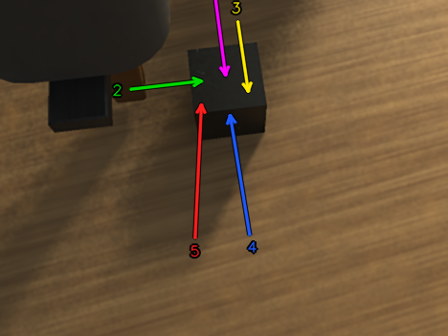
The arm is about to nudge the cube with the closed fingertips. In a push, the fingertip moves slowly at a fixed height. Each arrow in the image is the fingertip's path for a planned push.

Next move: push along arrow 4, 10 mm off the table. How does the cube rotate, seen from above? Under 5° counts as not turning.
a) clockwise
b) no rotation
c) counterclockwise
b

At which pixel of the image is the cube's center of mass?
[227, 92]

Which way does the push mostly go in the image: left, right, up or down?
up

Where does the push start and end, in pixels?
From [249, 234] to [230, 115]
